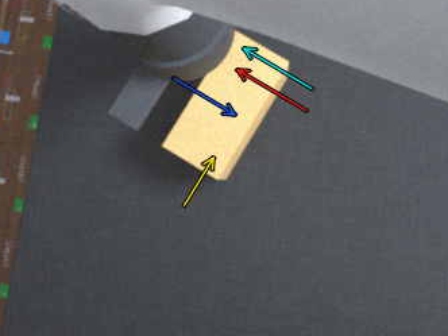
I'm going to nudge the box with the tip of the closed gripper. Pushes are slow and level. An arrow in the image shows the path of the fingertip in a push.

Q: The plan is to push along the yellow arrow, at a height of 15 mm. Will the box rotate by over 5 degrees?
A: No
